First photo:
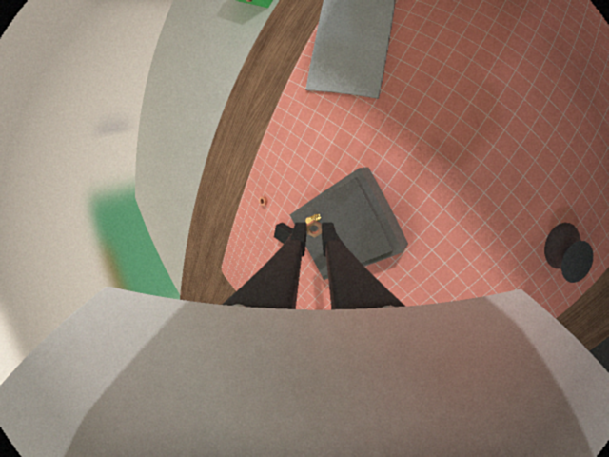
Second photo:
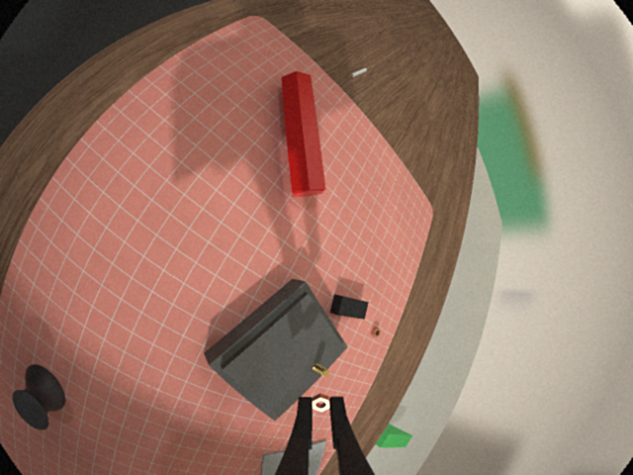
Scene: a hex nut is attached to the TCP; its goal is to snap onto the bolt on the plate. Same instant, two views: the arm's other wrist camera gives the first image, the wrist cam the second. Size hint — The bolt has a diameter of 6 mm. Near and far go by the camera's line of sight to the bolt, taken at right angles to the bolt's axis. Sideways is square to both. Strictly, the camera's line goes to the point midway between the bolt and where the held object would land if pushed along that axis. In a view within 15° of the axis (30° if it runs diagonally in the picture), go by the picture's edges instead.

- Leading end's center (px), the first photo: (314, 227)
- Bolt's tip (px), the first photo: (308, 221)
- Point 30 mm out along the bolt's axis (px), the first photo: (283, 231)
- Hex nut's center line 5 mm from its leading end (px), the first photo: (314, 229)
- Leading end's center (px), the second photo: (320, 399)
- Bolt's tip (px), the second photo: (326, 373)
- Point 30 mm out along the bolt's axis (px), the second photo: (356, 391)
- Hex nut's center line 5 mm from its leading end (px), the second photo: (321, 404)
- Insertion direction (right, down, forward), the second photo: [-0.59, 0.03, 0.81]
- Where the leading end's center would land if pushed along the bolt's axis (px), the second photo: (303, 386)
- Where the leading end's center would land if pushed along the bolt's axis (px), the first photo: (328, 220)

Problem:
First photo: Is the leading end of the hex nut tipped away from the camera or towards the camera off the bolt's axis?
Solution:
Away

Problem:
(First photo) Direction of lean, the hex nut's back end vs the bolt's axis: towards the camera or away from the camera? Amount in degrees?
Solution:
32.0 degrees towards

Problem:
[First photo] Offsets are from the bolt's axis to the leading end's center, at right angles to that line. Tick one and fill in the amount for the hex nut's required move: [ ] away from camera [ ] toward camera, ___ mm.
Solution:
Away from camera, 18.3 mm
